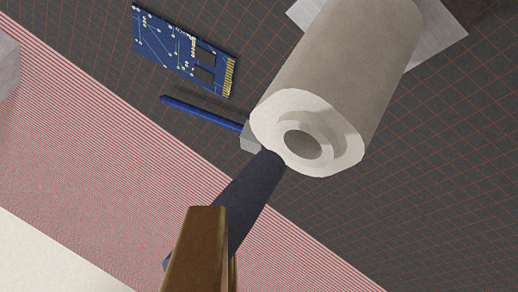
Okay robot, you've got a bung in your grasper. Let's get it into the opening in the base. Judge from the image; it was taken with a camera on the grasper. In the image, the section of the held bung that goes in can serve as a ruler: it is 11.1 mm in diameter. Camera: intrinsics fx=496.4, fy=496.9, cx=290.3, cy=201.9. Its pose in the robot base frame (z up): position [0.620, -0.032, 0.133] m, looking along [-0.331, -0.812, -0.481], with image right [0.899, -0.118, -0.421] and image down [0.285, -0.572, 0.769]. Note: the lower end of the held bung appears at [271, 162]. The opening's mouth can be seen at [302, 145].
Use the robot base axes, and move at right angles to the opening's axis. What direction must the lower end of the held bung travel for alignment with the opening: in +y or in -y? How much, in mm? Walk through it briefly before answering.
Move right ≈ 4.9 mm, along [0.90, -0.44, 0.00]
Move away from the camera ≈ 1.3 mm, along [-0.44, -0.90, 0.00]
y: 4.9 × -0.44 + 1.3 × -0.9 = -3.3 mm
So: -y, 3.3 mm
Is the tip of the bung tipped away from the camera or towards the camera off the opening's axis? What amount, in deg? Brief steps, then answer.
Tip at [271, 162]
20 mm back along its center line: [232, 214]
If it were straight, that would be at [234, 223]
The difference has a component of 5.2 px towards the camera
At about 1.7 px/mm, that's 5.2 / 1.7 = 3.1 mm
Its back end leans asin(3.1 / 20) = 9° that way, so its tip points away from the camera
So: away, 9°
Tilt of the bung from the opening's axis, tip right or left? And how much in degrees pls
right, 4°
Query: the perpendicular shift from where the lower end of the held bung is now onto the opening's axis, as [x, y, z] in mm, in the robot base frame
[3.8, -3.3, 0.0]
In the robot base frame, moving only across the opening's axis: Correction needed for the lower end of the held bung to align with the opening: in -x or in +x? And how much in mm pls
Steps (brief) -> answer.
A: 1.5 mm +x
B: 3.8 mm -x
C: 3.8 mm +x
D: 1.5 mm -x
Move right ≈ 4.9 mm, along [0.90, -0.44, 0.00]
Move away from the camera ≈ 1.3 mm, along [-0.44, -0.90, 0.00]
x: 4.9 × 0.9 + 1.3 × -0.44 = 3.8 mm
So: C
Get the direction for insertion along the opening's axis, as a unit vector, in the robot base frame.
[0.00, 0.00, -1.00]
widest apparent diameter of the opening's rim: 42 px
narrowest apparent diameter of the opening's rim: 24 px
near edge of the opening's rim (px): [309, 134]
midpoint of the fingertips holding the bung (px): [213, 230]
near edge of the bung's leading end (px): [276, 153]
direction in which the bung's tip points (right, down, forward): [0.43, -0.66, 0.61]
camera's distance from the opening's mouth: 13.7 cm
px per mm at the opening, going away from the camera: 2.1
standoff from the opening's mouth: 10.9 mm
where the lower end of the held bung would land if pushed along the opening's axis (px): [288, 133]
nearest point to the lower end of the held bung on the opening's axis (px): [285, 174]
